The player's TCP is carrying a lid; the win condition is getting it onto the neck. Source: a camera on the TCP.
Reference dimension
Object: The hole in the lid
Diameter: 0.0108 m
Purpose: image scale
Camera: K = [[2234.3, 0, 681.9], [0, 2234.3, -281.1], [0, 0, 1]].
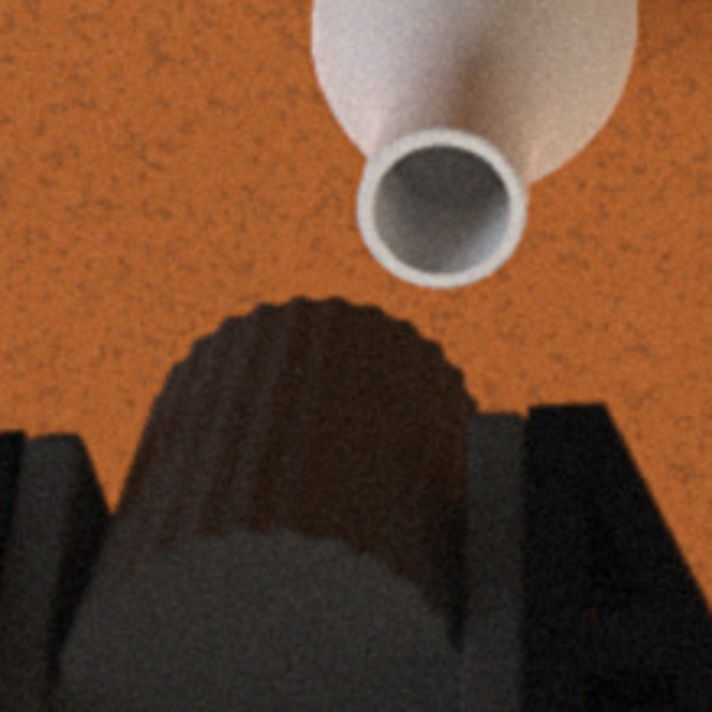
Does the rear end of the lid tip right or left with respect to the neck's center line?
right

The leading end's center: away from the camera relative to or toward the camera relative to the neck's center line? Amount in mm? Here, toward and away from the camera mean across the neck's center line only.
toward, 1.4 mm

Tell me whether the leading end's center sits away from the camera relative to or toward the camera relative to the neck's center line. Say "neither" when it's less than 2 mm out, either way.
neither
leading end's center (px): [316, 453]
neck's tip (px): [441, 210]
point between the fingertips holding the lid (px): [295, 489]
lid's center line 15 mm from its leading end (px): [277, 651]
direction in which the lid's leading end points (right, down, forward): [-0.06, -0.19, 0.98]
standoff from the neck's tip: 32.6 mm
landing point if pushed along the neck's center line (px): [385, 175]
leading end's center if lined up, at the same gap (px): [390, 497]
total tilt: 1.5°
